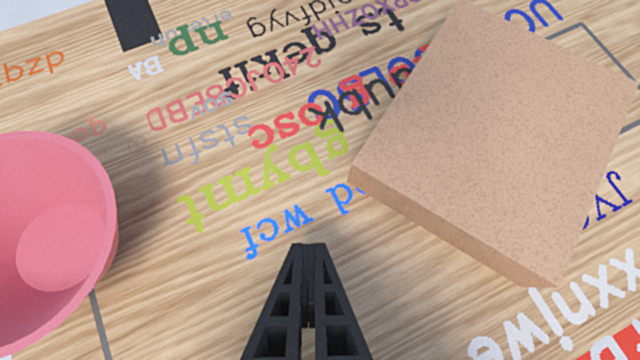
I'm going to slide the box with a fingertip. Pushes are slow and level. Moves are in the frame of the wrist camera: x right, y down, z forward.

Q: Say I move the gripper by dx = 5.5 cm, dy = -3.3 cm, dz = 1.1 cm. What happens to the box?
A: It slides along with almost no turn.

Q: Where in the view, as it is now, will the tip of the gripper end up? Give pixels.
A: (427, 179)
